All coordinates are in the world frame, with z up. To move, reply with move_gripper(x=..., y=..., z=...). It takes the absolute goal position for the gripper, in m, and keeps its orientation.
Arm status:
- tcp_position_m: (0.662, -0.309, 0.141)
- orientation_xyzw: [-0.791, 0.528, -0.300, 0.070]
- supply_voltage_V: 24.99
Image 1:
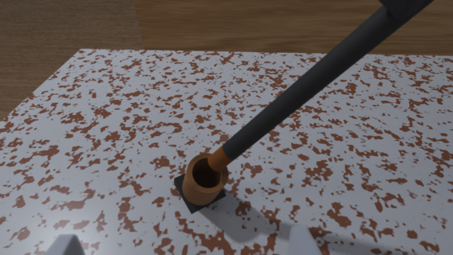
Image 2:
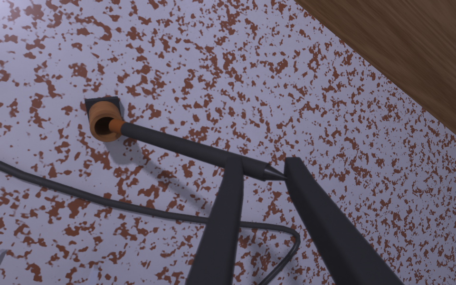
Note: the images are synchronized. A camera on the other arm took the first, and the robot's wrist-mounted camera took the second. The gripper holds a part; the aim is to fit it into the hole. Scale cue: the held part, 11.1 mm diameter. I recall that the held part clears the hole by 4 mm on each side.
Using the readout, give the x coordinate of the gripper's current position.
0.662
